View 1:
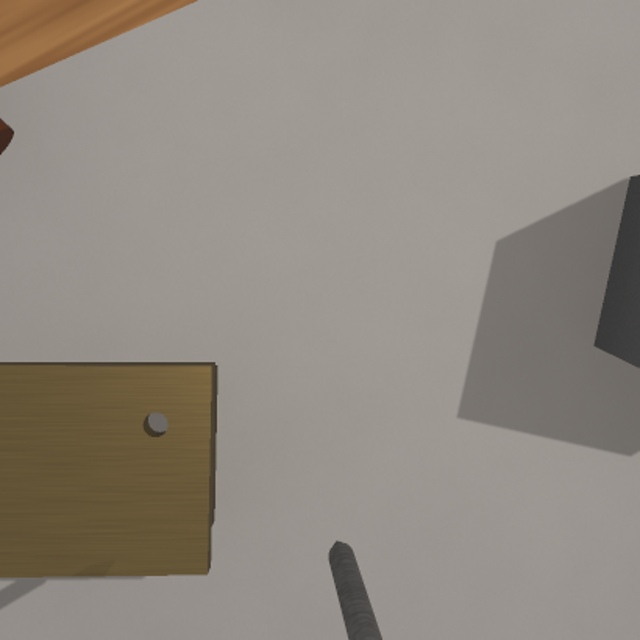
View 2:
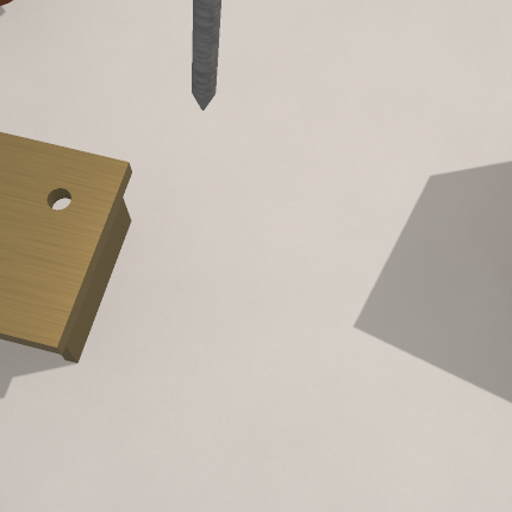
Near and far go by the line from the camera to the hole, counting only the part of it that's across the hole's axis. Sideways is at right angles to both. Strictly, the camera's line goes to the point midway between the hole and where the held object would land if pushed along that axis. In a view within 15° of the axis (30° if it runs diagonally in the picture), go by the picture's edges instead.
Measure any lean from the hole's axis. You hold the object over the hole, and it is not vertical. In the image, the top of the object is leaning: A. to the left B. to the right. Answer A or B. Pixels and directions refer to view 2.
B
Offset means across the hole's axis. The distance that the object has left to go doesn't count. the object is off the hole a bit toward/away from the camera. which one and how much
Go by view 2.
toward, 25.5 mm
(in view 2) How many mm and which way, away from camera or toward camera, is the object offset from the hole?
25.5 mm toward the camera.
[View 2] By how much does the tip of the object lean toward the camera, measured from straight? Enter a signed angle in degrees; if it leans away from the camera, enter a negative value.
-3°
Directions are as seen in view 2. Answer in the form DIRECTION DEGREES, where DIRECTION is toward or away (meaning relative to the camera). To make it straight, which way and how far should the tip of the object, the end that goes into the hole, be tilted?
toward 3
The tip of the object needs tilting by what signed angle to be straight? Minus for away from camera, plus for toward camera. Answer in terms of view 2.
+3°
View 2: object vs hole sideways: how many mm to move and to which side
28.4 mm, left
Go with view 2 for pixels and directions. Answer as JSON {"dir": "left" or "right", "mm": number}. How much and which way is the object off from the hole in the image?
{"dir": "right", "mm": 28.4}
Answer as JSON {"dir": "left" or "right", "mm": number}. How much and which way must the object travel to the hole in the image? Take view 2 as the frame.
{"dir": "left", "mm": 28.4}
